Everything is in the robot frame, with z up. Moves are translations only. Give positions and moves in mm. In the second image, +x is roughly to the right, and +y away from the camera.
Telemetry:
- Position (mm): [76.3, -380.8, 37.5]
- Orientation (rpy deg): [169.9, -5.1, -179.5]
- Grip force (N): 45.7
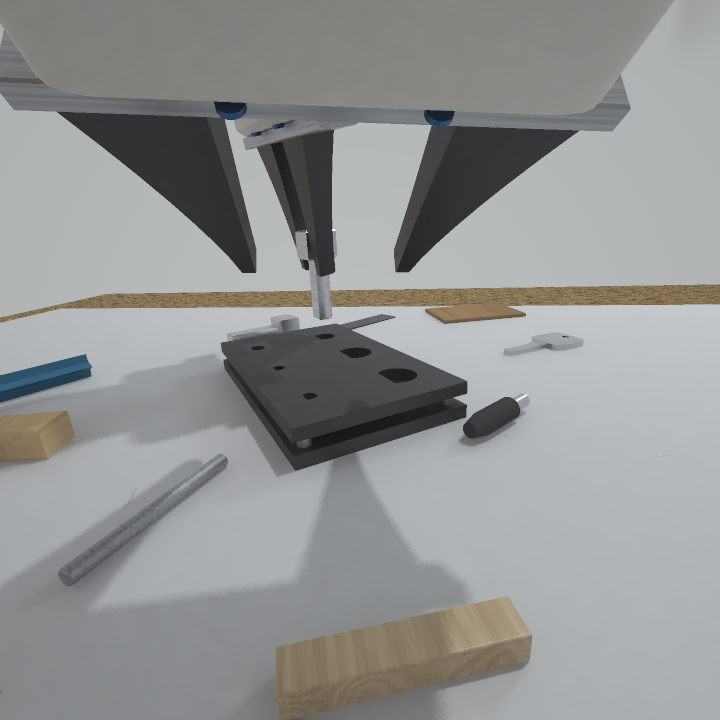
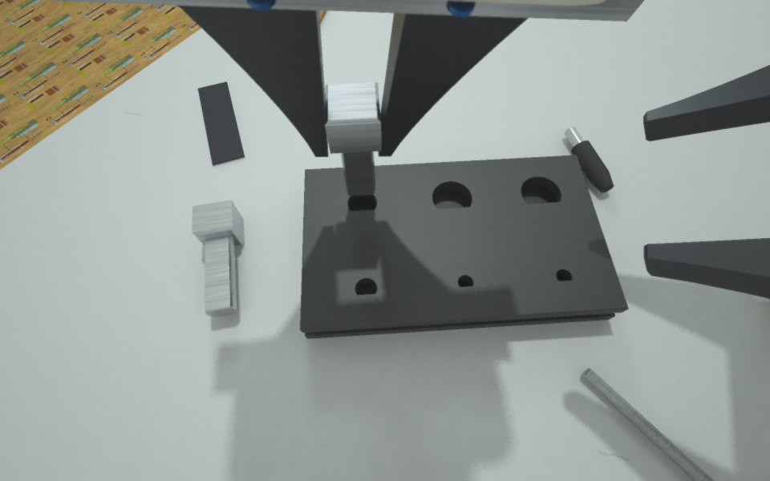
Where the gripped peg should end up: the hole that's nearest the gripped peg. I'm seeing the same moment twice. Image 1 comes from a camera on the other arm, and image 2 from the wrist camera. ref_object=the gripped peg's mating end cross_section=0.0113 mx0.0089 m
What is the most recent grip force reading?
45.7 N
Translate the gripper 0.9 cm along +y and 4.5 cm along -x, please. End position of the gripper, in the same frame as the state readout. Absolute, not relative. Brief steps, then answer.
Now at [76.3, -380.8, 37.5]
Move by [-45.0, 9.0, 0.0]
x: 76.3 - 45.0 = 31.3
y: -380.8 + 9.0 = -371.8
z: 37.5 + 0.0 = 37.5
Final answer: [31.3, -371.8, 37.5]
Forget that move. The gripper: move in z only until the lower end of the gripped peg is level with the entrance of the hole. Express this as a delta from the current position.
[0.0, 0.0, -10.5]
